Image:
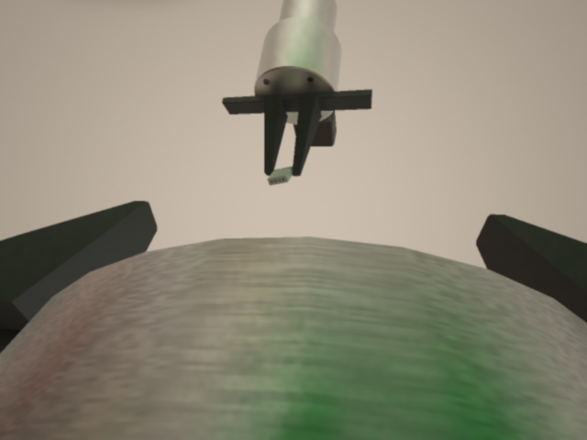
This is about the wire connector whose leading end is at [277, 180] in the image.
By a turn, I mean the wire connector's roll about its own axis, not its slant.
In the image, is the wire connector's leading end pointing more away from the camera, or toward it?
toward

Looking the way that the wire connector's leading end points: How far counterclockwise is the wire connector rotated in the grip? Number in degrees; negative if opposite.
-13

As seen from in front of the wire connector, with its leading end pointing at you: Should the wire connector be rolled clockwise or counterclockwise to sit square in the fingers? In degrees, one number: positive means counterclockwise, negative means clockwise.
-13

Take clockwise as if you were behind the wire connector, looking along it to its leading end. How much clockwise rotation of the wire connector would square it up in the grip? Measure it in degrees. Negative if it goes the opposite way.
-13

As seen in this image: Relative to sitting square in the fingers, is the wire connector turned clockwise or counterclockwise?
counterclockwise
